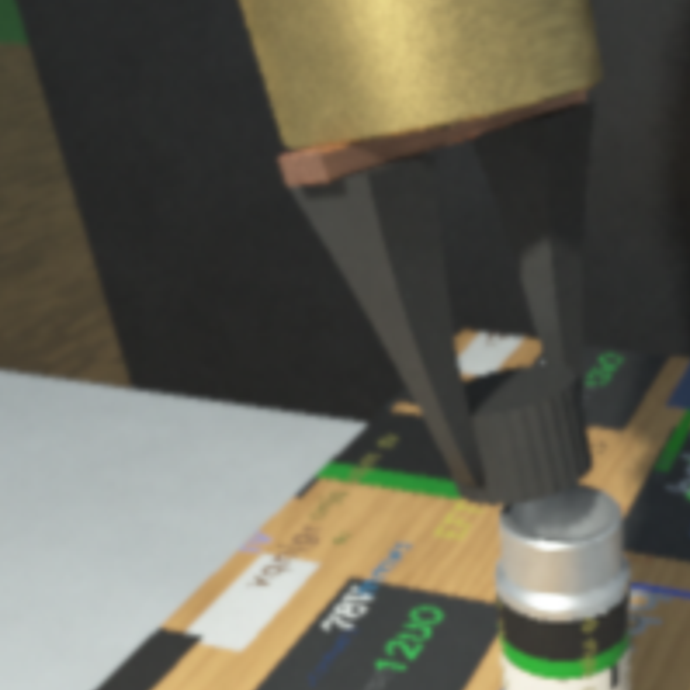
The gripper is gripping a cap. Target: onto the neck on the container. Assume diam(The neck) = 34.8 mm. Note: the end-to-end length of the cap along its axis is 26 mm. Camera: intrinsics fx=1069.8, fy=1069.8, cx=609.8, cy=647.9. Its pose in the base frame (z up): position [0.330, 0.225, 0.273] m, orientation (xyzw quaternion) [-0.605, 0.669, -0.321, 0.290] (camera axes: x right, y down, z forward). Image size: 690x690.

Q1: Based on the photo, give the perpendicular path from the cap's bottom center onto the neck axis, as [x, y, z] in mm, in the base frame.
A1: [-10.3, -9.3, 0.0]

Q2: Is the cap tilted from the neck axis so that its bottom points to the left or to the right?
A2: right

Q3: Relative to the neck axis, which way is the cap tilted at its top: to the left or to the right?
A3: left

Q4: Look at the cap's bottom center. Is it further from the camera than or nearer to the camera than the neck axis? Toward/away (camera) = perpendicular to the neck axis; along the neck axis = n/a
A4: further

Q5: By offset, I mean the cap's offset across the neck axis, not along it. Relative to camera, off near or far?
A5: Far

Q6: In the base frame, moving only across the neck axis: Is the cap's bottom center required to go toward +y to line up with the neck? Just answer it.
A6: no

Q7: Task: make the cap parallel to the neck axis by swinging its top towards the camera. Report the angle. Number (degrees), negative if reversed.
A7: +8

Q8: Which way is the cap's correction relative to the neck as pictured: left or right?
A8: Right

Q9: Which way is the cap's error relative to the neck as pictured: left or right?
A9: Left
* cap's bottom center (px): (525, 475)
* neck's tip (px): (560, 511)
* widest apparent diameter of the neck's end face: 118 px
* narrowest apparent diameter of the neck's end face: 62 px
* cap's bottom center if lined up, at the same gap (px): (559, 492)
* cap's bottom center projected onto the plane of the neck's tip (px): (526, 494)
